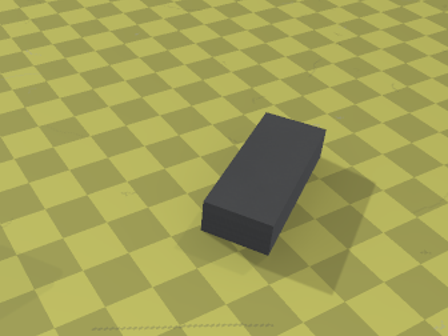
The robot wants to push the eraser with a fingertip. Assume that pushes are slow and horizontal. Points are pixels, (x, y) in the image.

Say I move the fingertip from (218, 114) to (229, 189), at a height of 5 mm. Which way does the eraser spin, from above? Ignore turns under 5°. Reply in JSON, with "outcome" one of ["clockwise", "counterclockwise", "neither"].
{"outcome": "counterclockwise"}
